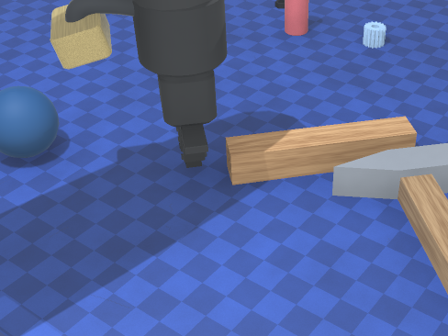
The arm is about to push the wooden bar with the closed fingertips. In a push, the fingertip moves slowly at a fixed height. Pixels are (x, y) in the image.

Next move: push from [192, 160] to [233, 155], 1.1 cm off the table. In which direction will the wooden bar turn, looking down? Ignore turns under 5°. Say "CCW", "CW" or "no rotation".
no rotation
